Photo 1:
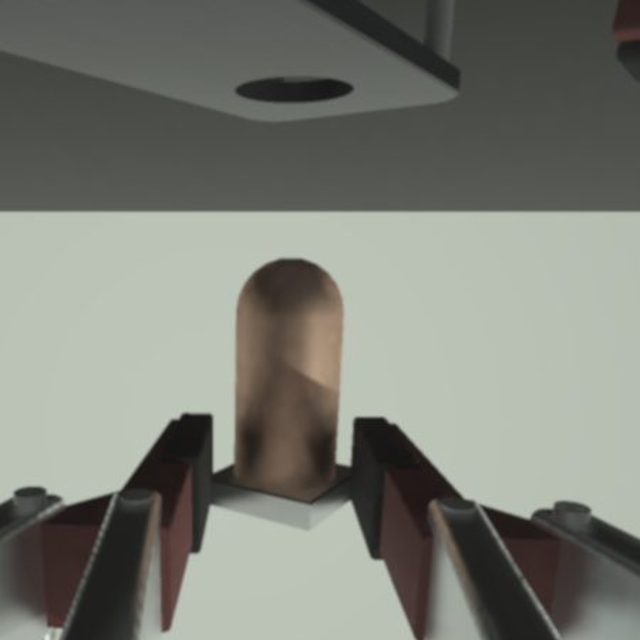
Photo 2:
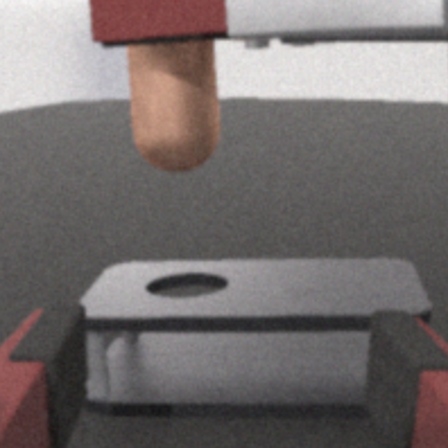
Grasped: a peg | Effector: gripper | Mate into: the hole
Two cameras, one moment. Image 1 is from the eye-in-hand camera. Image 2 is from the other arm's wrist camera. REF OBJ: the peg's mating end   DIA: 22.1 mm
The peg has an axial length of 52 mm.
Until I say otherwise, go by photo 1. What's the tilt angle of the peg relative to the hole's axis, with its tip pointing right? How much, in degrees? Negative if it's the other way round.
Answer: 0
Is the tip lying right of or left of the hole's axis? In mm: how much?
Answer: right, 0.6 mm
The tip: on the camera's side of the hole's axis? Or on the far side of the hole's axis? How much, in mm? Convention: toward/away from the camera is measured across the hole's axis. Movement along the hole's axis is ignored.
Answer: camera's side, 0.7 mm
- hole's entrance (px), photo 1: (293, 90)
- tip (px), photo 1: (291, 258)
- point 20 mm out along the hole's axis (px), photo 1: (290, 201)
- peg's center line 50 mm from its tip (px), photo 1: (283, 491)
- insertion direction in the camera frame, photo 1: [0.01, -0.97, -0.26]
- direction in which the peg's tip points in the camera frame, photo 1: [0.01, -0.97, -0.26]
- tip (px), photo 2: (179, 171)
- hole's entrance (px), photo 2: (186, 284)
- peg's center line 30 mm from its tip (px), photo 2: (171, 55)
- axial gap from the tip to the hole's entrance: 31.0 mm
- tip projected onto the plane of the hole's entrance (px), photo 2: (187, 285)
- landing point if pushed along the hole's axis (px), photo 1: (296, 90)
